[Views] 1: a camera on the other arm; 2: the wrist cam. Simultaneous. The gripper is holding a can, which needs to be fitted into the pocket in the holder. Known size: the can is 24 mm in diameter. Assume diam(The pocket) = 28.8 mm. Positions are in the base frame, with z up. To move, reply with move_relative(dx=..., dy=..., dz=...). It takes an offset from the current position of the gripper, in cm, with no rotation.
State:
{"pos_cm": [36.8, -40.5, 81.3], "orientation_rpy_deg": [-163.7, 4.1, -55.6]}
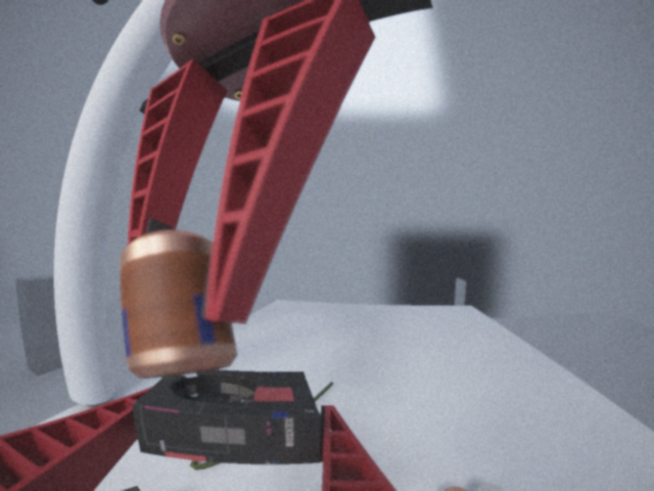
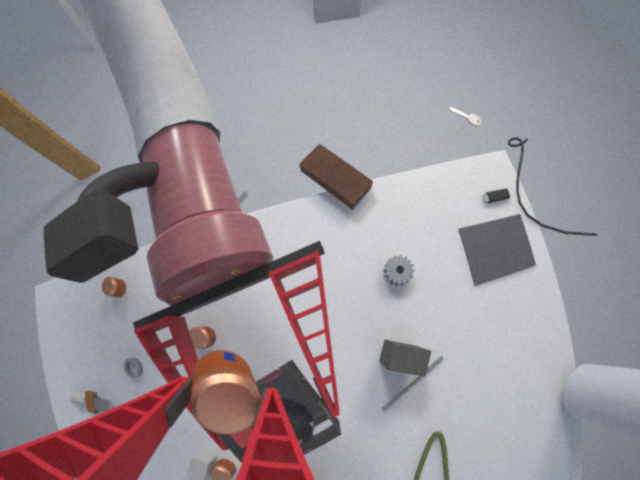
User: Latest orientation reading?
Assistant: [-163.7, 4.1, -55.6]
